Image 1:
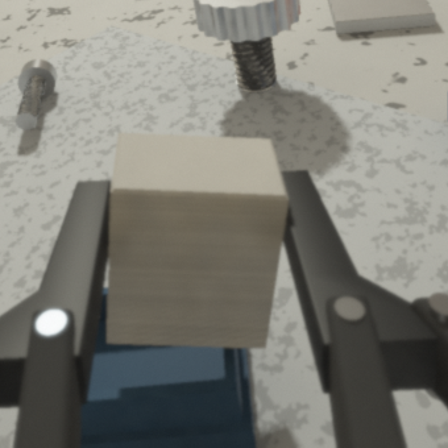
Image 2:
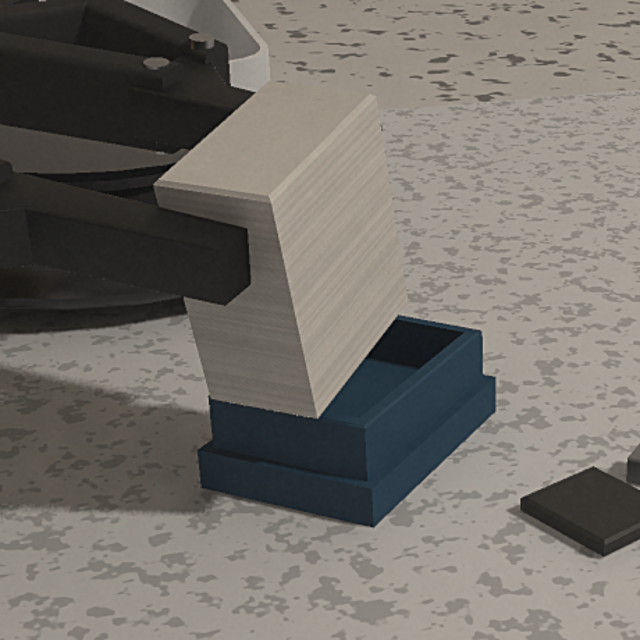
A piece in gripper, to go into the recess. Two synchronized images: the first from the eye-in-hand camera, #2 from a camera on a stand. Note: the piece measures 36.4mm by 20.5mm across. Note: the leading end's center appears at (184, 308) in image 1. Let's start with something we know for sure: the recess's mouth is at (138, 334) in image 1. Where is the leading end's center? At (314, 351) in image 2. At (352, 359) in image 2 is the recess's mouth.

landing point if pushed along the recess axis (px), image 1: (189, 329)
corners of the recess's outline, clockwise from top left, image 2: (229, 390), (347, 310), (464, 332), (359, 418)
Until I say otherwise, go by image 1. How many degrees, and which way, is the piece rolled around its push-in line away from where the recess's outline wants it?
2° counterclockwise.
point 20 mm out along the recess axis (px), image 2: (348, 260)
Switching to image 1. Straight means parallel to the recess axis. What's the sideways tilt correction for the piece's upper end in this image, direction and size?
Left, 13°
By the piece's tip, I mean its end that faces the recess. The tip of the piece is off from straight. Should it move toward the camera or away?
toward
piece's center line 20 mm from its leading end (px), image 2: (294, 256)
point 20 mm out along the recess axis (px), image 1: (122, 273)
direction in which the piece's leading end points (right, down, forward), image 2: [0.02, 0.78, 0.63]
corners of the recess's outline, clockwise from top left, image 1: (66, 298), (219, 281), (224, 378), (44, 395)
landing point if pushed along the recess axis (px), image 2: (316, 386)
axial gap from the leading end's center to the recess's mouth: 7.0 mm
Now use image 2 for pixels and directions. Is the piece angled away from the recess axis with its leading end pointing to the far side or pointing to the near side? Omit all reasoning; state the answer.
far side
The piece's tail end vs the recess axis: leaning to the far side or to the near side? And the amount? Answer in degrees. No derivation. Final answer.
11° to the near side
